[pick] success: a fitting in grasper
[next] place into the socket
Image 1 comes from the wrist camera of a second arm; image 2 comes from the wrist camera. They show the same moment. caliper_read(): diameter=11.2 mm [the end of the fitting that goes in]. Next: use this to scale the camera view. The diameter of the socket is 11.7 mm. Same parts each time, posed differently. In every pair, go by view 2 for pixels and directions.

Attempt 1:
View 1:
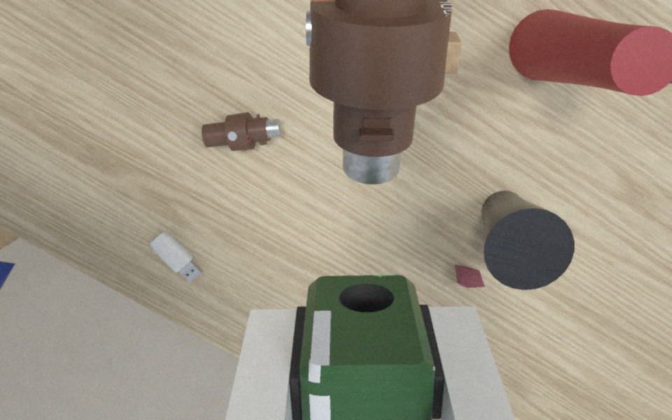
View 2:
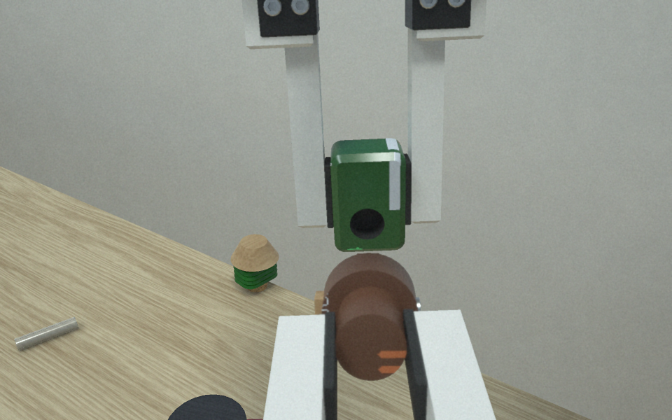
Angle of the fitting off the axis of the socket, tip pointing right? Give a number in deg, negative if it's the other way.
1

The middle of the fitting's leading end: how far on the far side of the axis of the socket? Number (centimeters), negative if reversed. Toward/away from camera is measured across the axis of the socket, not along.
0.15

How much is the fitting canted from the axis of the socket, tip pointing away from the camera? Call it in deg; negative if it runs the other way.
14

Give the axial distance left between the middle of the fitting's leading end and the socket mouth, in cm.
2.81 cm

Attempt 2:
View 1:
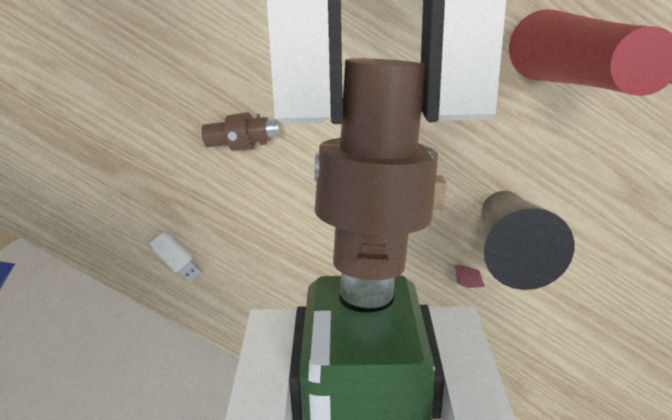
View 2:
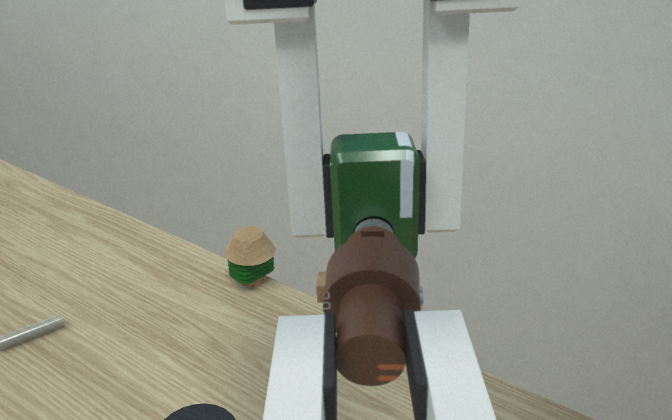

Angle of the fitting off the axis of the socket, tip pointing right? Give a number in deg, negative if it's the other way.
5

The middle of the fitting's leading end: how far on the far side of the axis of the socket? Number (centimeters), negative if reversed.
-0.02

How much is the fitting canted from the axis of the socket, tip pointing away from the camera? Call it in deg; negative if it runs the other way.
-2

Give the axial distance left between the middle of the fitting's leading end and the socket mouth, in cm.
0.06 cm

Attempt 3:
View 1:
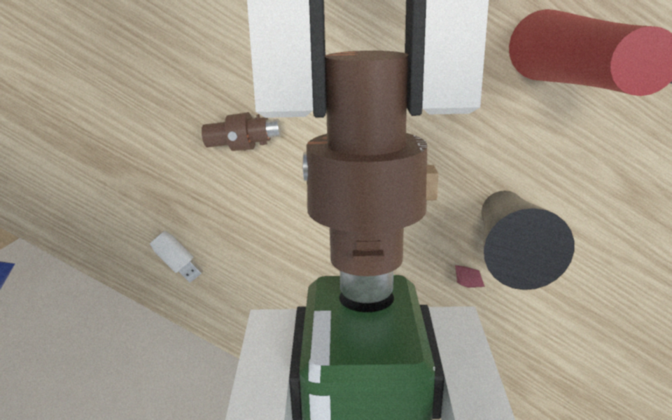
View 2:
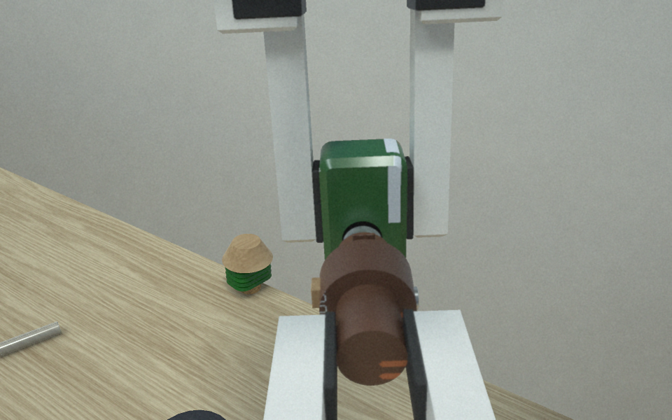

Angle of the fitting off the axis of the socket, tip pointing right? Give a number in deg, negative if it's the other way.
0

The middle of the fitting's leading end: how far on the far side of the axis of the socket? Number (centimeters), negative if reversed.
0.00

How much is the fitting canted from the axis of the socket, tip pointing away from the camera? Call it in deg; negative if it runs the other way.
0

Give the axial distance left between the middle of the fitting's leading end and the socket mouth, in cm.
0.20 cm

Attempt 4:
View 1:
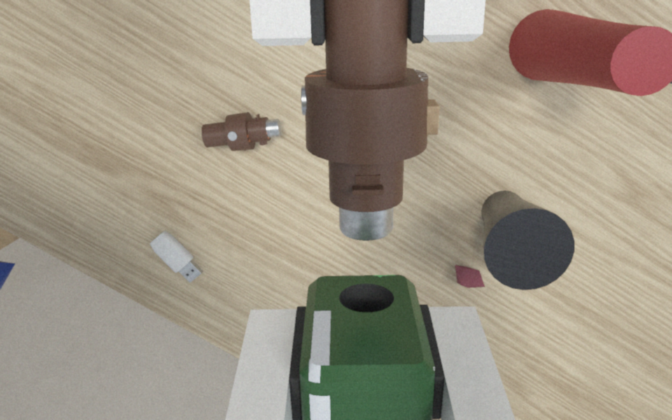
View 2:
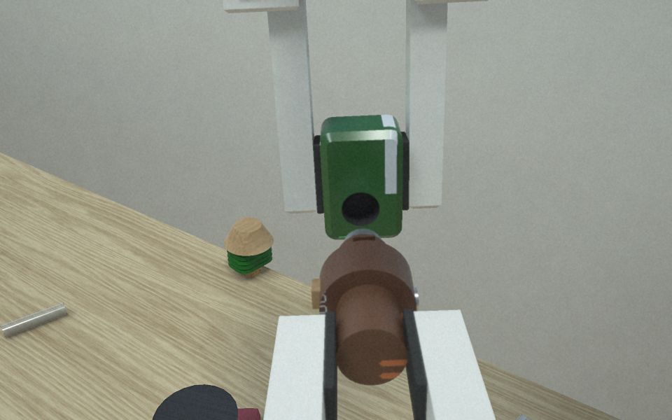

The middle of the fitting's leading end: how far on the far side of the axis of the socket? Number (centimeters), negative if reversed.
0.40

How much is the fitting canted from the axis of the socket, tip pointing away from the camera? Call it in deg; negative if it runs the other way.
2

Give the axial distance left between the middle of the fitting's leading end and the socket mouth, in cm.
1.42 cm
